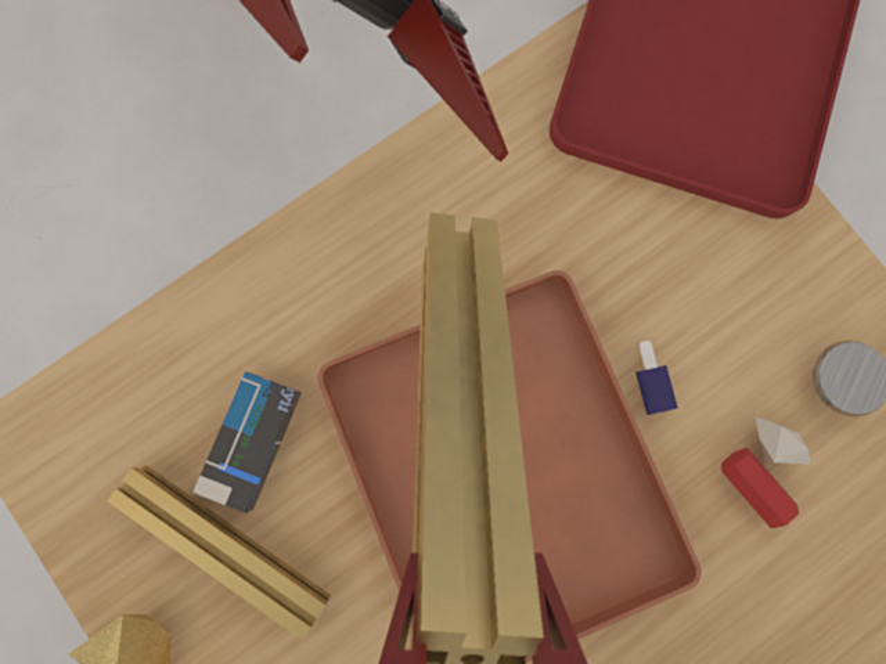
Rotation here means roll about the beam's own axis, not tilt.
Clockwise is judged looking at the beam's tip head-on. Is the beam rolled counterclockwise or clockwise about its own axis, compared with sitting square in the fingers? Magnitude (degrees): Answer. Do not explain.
Counterclockwise, 8°
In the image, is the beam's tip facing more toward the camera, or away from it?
Away
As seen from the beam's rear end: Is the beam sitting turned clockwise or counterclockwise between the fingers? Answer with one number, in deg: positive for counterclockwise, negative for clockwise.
-8
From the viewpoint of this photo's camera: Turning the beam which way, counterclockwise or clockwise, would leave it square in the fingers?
Counterclockwise
